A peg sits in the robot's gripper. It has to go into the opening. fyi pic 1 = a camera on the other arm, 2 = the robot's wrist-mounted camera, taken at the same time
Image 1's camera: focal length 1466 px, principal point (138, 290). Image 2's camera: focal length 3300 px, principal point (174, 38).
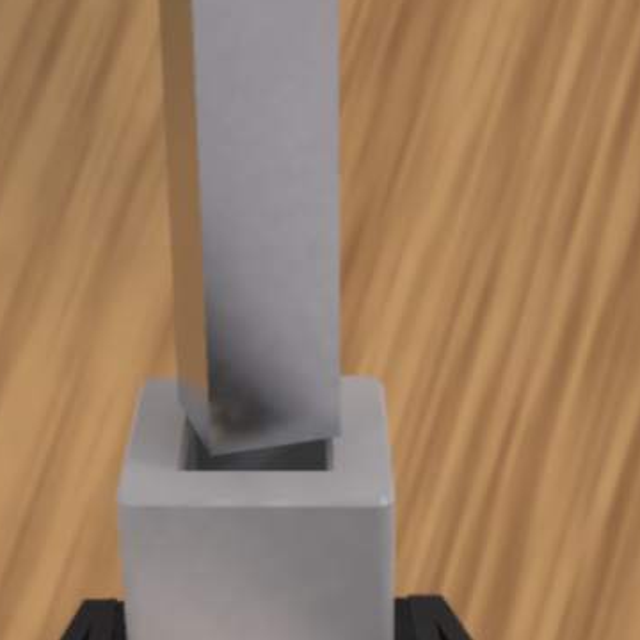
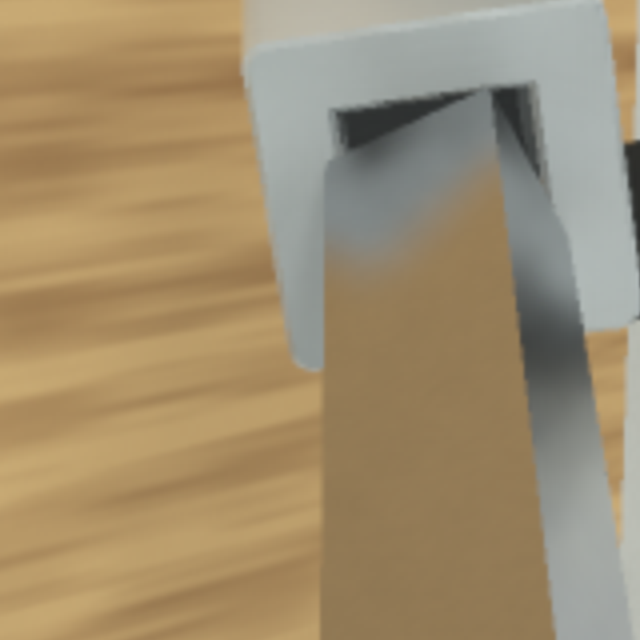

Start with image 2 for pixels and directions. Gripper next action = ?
Turn the peg 18.4° clockwise, as seen from its rear end. Then guide it straight in.
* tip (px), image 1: (256, 417)
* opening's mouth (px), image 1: (257, 433)
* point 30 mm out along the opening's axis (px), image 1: (246, 97)
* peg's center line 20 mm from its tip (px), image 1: (250, 196)
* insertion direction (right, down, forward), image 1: [0.06, 0.92, 0.39]
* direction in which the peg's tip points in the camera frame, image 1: [0.05, 0.93, 0.36]
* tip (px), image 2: (447, 200)
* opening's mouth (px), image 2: (445, 190)
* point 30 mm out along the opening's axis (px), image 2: (481, 408)
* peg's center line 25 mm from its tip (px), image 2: (461, 381)
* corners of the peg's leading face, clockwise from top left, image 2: (325, 162), (490, 86), (568, 238), (405, 311)
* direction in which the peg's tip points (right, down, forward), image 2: [0.05, -0.35, 0.94]
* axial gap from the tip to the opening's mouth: 1.6 mm
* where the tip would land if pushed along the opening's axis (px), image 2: (445, 190)
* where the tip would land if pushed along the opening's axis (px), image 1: (257, 433)

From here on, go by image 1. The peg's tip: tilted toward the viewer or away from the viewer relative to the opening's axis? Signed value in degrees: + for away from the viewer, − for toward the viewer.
-1.9

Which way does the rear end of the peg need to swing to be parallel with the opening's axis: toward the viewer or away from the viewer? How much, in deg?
toward, 1.9°
